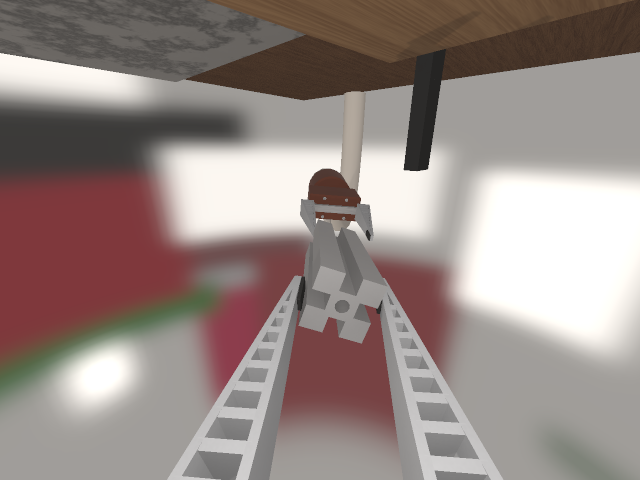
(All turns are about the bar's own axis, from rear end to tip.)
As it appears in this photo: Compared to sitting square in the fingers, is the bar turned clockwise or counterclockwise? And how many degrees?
clockwise, 19.4°
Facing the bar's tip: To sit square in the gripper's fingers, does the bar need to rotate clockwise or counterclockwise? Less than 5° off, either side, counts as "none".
clockwise
